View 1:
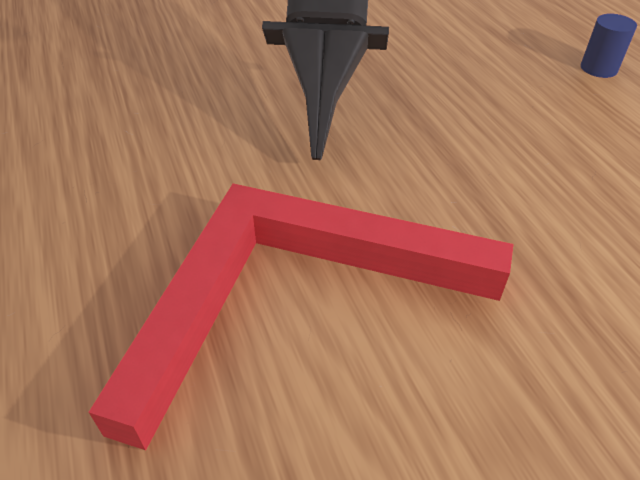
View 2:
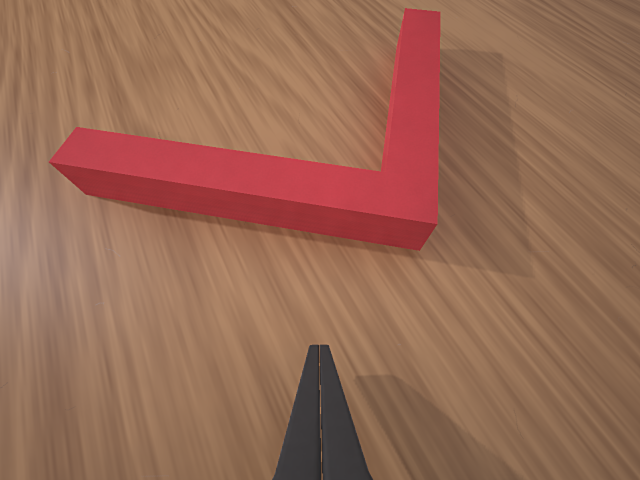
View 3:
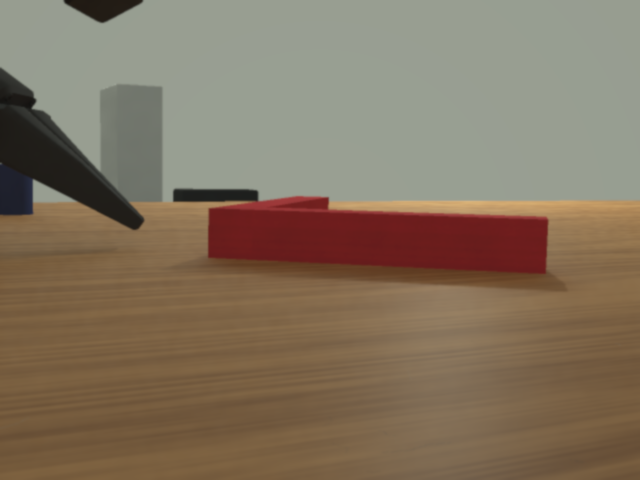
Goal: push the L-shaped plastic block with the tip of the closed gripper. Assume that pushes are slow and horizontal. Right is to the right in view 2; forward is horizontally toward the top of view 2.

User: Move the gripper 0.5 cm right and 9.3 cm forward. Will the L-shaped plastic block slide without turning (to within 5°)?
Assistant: Yes.

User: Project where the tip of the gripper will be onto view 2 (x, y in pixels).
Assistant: [329, 153]

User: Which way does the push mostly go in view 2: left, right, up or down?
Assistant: up
